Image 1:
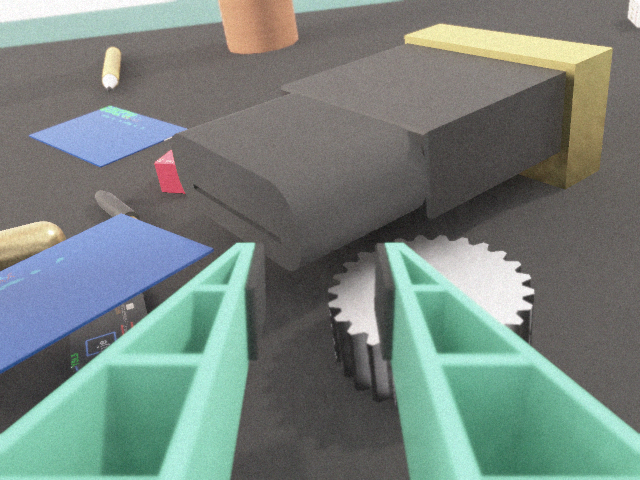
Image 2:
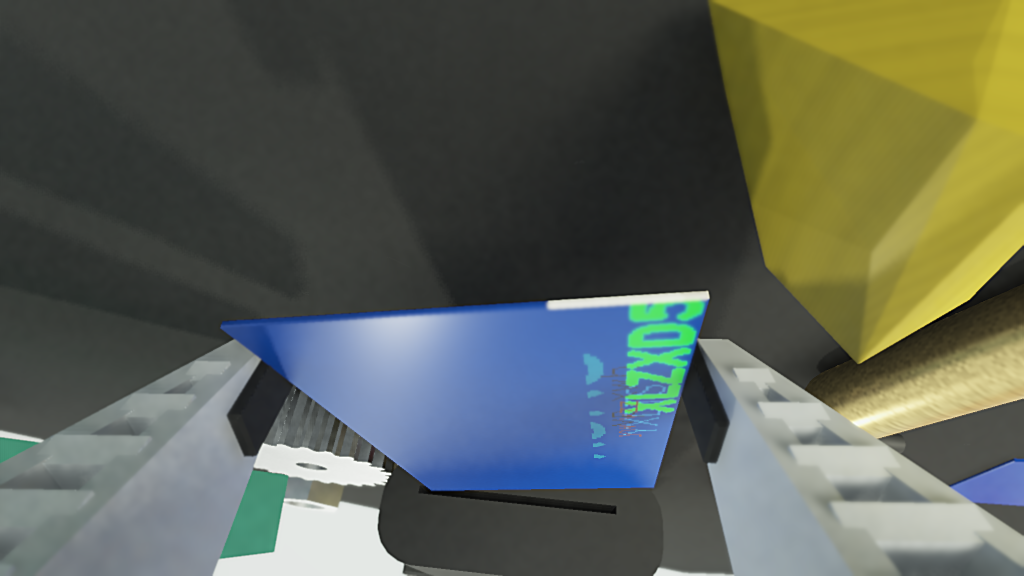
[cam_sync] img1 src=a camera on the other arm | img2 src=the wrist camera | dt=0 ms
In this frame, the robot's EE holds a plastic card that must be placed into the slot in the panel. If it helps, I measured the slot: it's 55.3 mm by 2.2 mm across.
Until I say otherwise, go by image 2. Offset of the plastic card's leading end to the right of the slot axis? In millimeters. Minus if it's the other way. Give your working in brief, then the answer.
Tip at (539, 487), slot at (516, 499)
Gap along the axis ≈ 21.7 mm
Pushed straight in, it lands at (537, 503)
Its miss has a component of 20.5 px to the right
Scale that way ≈ 3.59 px/mm
Offset = 20.5 / 3.59 = 5.7 mm
So: 5.7

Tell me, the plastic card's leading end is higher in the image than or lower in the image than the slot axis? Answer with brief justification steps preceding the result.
Tip at (539, 487), slot at (516, 499)
Gap along the axis ≈ 21.7 mm
Pushed straight in, it lands at (537, 503)
Its miss has a component of 3.7 px toward the bottom of the picture
Scale that way ≈ 3.78 px/mm
Offset = 3.7 / 3.78 = 1.0 mm
So: Lower

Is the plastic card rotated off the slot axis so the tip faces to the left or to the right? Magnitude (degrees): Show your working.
Tip at (539, 487)
50 mm back along its center line: (505, 419)
If it were straight, that would be at (549, 425)
The difference has a component of 44.0 px to the left
At about 6.12 px/mm, that's 44.0 / 6.12 = 7.2 mm
Its tail end leans asin(7.2 / 50) = 8° that way, so its tip points to the right
So: 8 degrees right

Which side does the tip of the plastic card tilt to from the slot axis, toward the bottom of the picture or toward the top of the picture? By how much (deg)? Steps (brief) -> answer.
Tip at (539, 487)
50 mm back along its center line: (505, 419)
If it were straight, that would be at (549, 425)
The difference has a component of 6.7 px toward the top of the picture
At about 5.98 px/mm, that's 6.7 / 5.98 = 1.1 mm
Its tail end leans asin(1.1 / 50) = 1° that way, so its tip points toward the bottom of the picture
So: 1 degree down

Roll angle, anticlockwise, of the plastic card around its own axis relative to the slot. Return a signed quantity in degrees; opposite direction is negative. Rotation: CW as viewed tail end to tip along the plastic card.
5

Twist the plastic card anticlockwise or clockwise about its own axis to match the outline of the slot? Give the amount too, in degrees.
5 degrees clockwise
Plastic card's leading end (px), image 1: (163, 230)
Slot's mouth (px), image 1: (233, 211)
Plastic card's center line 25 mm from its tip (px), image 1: (91, 268)
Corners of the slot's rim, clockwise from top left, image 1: (193, 183), (280, 237), (281, 244), (194, 189)
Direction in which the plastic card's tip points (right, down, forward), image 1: [0.70, -0.44, 0.56]
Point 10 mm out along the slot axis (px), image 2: (516, 492)
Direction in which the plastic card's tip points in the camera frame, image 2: [0.15, 0.51, 0.85]
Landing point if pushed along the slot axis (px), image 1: (224, 204)

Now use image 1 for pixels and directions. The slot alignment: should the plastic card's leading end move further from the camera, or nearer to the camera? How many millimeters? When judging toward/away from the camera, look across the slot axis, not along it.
4.9 mm nearer
